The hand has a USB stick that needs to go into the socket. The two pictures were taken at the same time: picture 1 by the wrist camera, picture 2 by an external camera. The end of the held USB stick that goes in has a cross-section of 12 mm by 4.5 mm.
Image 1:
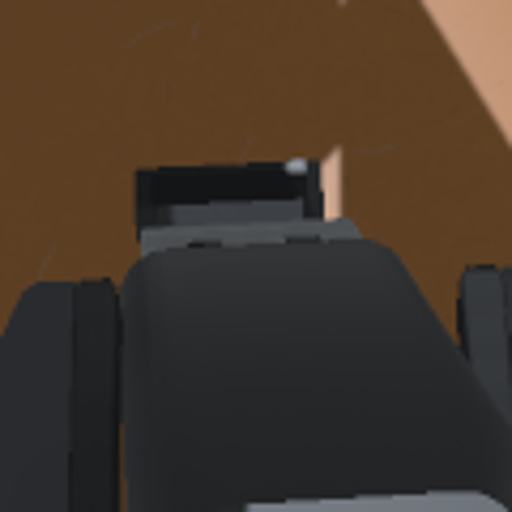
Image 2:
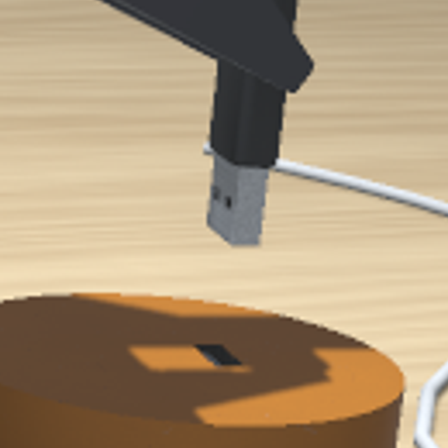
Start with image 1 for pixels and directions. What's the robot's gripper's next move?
It's lined up and straight, so push it straight in.
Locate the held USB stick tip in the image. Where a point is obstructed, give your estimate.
(248,263)
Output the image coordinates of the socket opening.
(229,201)
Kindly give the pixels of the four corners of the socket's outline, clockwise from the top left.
(133,168), (322,159), (324,234), (135,243)
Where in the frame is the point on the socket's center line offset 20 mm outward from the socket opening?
(250,268)
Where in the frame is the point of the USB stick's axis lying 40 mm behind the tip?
(322,490)
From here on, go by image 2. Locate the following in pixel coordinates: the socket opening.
(218,355)
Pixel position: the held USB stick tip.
(232,236)
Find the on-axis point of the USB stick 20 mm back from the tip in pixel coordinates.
(248,102)
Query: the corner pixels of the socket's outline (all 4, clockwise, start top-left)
(191,344), (220,344), (246,367), (216,367)
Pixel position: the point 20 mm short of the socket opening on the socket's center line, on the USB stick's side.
(234,225)
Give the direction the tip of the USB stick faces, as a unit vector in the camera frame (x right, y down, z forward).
[-0.07, 0.94, 0.34]
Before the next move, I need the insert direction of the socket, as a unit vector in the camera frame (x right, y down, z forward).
[-0.07, 0.94, 0.34]
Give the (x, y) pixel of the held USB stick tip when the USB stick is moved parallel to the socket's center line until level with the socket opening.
(218,355)
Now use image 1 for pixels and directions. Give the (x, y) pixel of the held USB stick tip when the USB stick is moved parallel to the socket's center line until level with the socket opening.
(229,202)
